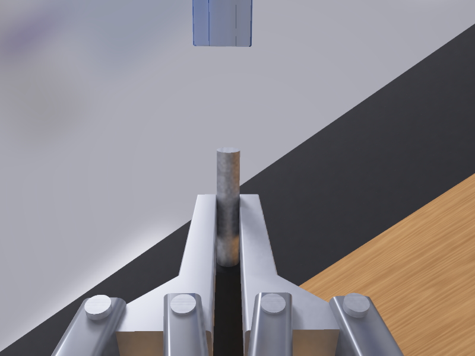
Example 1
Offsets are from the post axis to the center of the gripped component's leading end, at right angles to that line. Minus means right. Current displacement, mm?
1.5 mm
